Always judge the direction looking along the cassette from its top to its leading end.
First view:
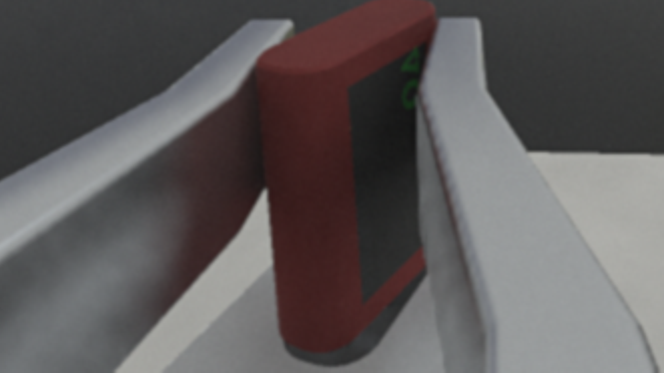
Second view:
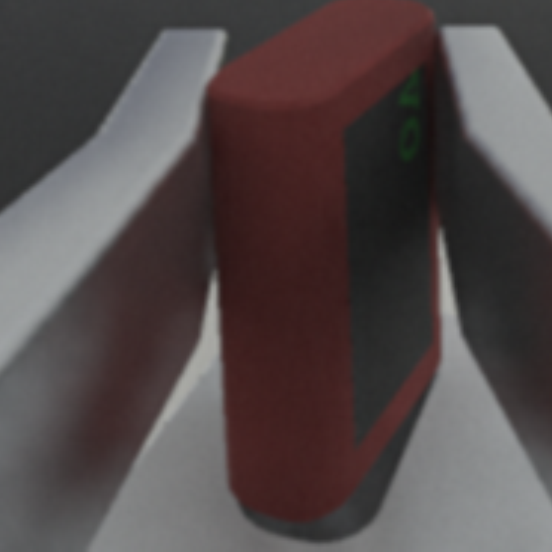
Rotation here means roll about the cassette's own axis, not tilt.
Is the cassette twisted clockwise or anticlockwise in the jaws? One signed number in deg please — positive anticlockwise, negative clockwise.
-30
